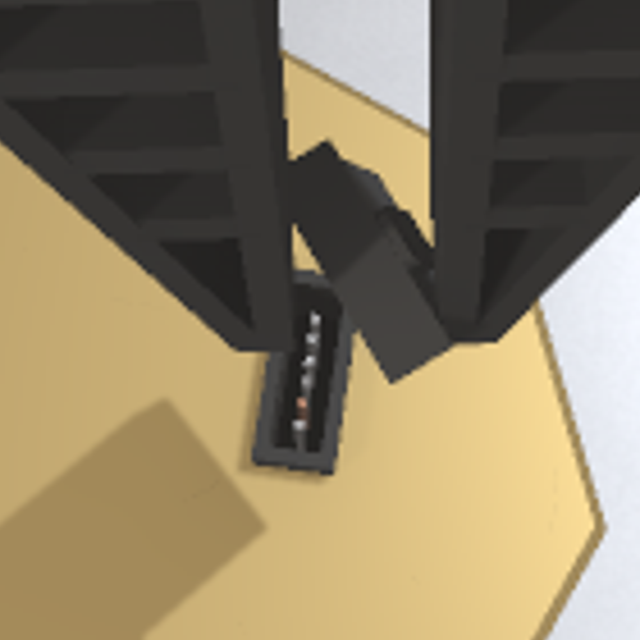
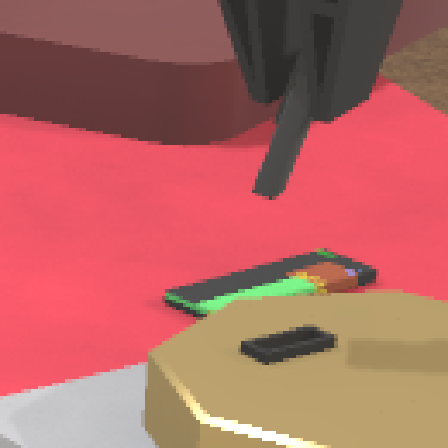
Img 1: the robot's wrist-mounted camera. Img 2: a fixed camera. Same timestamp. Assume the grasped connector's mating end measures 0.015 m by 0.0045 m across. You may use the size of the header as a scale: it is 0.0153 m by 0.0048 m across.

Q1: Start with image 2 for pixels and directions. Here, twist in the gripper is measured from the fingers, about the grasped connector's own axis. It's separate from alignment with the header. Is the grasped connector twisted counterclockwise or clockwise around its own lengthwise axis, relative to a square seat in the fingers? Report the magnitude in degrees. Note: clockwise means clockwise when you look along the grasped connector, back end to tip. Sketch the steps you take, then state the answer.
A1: Across its tip, its midline runs from (256, 187) to (278, 196)
Square in the fingers, that would run from (259, 187) to (276, 196)
So it's rolled about 29° counterclockwise
Answer: counterclockwise, 29 degrees

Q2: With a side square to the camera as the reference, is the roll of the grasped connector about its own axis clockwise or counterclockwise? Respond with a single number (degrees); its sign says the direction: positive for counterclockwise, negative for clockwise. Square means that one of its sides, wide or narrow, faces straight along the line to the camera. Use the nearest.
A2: -5

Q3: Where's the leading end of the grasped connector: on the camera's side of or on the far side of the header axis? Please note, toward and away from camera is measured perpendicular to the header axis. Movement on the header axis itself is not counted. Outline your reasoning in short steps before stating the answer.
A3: Image 2: tip at (267, 191), header at (289, 339)
Image 1: tip at (401, 266), header at (307, 366)
Let g be the gap along the axis, d the offset away from image 2's camera, and s the offset to the right in image 2
s ≈ -6.8 mm
In image 2 it looks 26.9 mm out along the axis: 0.94 g + 0.35 d = 26.9
In image 1 it looks 7.5 mm out along the axis: 0.25 g - 0.78 d - 0.57 s = 7.5
Solving: g = 27.1 mm, d = 4.0 mm
Answer: far side

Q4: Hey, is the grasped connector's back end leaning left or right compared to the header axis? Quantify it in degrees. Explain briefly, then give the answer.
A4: Tip at (267, 191)
10 mm back along its center line: (287, 141)
If it were straight, that would be at (273, 139)
The difference has a component of 15.0 px right
At about 5.39 px/mm, that's 15.0 / 5.39 = 2.8 mm
Its back end leans asin(2.8 / 10) = 16° that way, so its tip points left
Answer: right, 16 degrees

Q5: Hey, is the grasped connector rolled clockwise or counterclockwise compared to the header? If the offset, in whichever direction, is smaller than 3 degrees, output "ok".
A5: counterclockwise

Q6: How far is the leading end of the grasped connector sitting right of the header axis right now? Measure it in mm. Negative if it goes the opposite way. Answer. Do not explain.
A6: -6.8

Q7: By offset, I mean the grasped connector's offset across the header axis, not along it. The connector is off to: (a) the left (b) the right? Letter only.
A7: a

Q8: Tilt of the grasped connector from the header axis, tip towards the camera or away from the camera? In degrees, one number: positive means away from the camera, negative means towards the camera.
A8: -8
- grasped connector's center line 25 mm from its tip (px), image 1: (361, 261)
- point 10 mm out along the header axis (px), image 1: (305, 337)
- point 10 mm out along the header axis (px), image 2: (294, 289)
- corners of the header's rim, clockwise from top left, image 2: (250, 342), (310, 328), (327, 335), (266, 350)
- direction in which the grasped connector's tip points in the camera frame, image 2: [-0.31, 0.85, 0.42]
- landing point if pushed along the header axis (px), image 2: (254, 329)
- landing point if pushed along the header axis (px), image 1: (394, 353)
